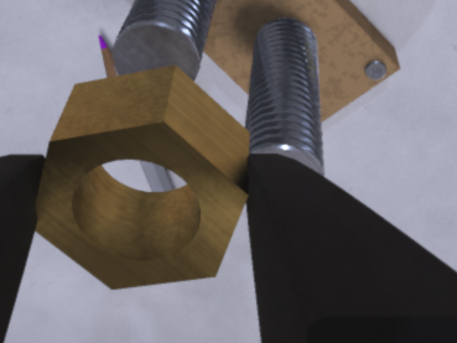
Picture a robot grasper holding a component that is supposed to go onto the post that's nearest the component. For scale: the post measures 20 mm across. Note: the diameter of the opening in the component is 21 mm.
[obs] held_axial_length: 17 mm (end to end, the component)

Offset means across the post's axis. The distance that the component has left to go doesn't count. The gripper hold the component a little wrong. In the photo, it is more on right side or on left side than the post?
Right side
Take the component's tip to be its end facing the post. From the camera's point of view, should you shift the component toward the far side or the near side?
The near side
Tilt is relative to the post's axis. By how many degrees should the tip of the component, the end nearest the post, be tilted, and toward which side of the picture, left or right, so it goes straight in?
3° to the right
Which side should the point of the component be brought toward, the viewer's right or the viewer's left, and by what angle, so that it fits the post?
The viewer's right, 3°
